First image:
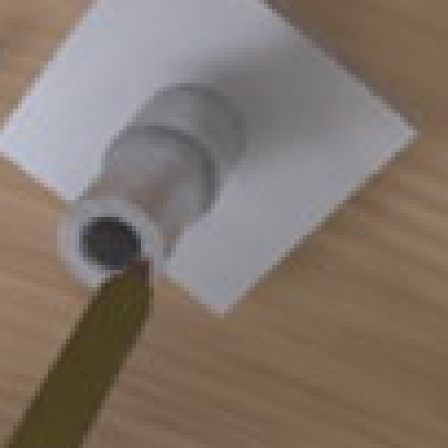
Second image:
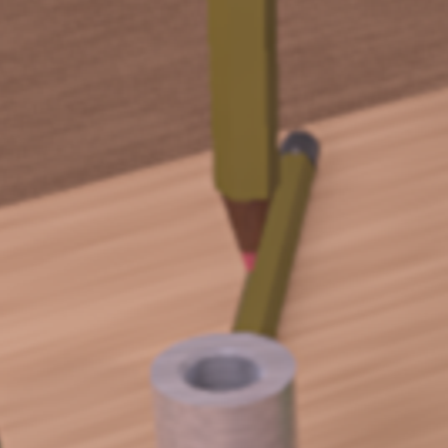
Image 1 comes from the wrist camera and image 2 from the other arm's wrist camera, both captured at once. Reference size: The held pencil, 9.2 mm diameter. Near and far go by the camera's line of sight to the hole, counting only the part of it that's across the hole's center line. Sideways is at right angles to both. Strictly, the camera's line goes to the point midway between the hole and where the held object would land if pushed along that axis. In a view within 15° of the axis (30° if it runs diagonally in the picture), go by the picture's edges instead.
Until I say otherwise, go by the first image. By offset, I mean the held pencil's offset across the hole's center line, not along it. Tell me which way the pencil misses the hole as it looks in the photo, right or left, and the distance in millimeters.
Right, 7 millimeters

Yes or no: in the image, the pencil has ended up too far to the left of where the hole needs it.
No

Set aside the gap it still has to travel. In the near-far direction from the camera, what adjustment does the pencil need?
Move it farther from the camera.

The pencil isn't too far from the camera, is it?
No, it isn't.

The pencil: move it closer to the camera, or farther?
Farther
